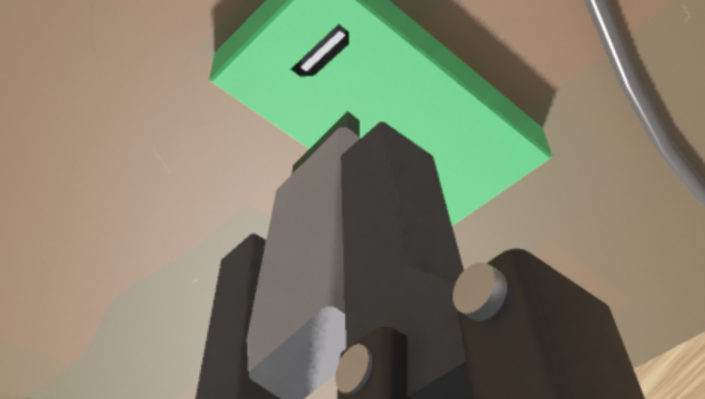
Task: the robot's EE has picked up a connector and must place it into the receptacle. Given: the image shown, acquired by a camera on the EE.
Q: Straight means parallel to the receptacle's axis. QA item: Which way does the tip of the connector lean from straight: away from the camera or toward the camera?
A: The tip leans 11° away from the camera.

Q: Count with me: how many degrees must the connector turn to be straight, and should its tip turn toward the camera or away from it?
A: 11 degrees, toward the camera.

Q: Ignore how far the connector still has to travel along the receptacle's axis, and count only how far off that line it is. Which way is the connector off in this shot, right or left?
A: It's off to the right.

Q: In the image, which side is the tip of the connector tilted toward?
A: Right
